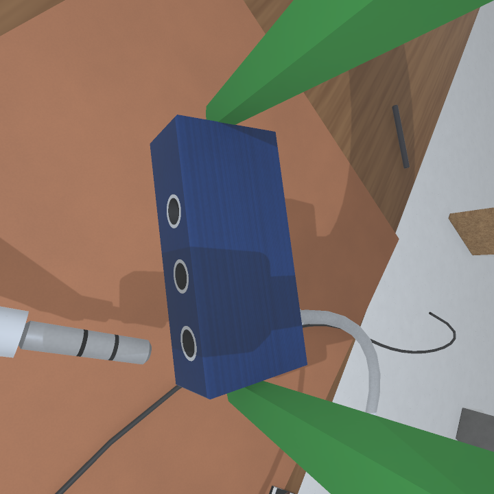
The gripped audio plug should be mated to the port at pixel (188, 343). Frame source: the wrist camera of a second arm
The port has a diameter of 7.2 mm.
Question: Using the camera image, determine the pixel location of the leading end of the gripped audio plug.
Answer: x=148, y=352

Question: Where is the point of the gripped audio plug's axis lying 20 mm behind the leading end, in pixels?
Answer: x=68, y=340

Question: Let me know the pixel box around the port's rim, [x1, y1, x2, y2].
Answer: [182, 329, 194, 357]

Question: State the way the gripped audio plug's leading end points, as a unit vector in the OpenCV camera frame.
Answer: [0.81, 0.29, 0.50]

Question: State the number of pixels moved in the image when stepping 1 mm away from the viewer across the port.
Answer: 1.6

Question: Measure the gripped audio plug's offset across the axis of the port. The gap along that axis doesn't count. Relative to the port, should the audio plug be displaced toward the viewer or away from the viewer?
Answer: Toward the viewer

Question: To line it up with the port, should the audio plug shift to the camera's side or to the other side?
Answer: the camera's side

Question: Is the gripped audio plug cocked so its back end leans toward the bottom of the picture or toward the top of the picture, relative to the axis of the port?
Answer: up
